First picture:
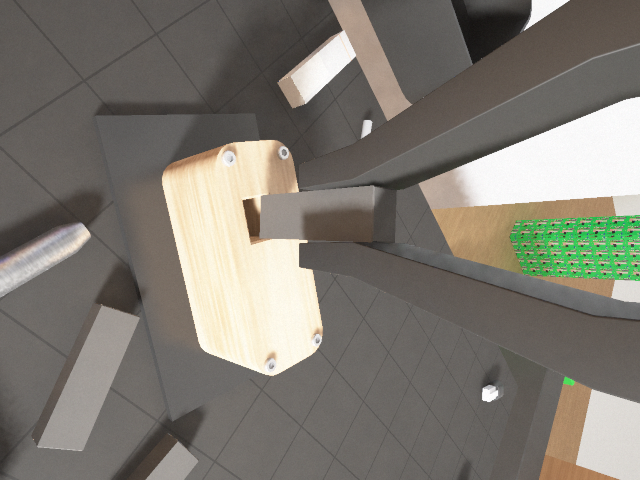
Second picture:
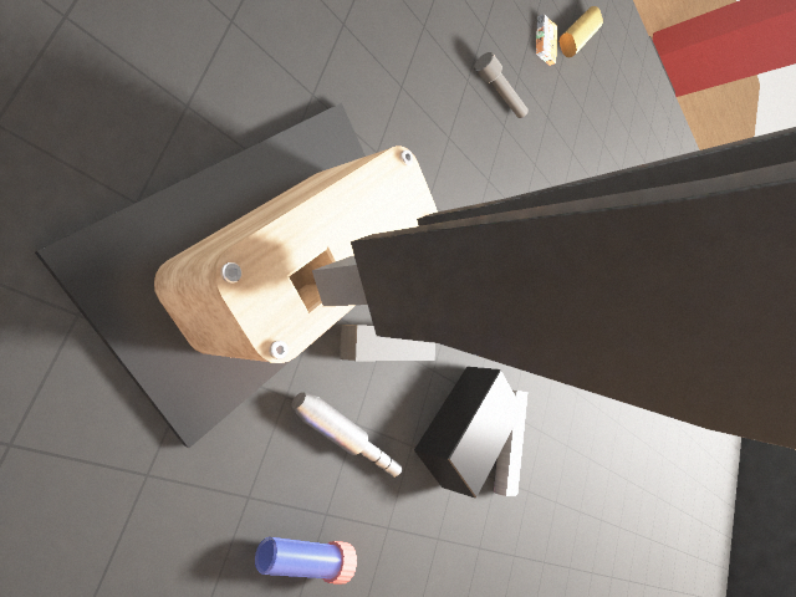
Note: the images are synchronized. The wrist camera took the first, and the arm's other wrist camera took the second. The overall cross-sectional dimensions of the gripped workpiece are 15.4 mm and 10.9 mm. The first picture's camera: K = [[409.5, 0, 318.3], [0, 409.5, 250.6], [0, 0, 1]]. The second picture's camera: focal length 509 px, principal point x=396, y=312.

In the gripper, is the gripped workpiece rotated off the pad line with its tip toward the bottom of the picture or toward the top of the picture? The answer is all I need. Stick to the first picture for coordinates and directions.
Up

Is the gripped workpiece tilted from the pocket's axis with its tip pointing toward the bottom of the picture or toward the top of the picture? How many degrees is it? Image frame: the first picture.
2.1° up

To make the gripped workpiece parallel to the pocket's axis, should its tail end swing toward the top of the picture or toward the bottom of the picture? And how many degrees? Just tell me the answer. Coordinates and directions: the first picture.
2.1° up

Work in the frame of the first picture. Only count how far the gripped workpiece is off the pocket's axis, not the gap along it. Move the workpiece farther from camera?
Yes

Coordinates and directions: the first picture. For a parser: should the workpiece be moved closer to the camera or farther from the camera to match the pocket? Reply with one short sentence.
It should be moved farther from the camera.

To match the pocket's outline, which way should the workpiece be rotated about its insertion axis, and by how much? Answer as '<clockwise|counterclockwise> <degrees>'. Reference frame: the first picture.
counterclockwise 13.8

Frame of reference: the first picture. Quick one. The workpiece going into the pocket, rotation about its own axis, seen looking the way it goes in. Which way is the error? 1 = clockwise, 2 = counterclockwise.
1

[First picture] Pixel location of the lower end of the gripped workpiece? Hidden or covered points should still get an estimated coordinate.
x=271, y=217

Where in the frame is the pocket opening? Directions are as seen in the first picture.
x=260, y=218

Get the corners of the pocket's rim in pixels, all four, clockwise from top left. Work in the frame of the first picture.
x=243, y=199, x=268, y=195, x=276, y=235, x=252, y=242

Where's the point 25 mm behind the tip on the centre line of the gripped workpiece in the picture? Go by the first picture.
x=319, y=216

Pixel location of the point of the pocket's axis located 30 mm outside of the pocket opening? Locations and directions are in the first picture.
x=313, y=213

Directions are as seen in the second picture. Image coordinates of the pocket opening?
x=318, y=279

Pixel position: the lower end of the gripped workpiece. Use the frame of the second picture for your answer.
x=336, y=280

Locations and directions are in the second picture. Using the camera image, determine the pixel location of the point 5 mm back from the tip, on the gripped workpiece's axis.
x=347, y=279

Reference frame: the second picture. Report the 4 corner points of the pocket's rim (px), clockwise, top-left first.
x=290, y=276, x=327, y=249, x=344, y=281, x=308, y=310

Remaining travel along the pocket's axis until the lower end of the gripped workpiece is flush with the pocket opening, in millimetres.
8 mm

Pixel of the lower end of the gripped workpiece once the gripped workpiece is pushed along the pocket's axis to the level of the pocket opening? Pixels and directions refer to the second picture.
x=319, y=282

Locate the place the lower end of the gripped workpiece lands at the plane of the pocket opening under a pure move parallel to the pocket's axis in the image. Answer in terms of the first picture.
x=258, y=218
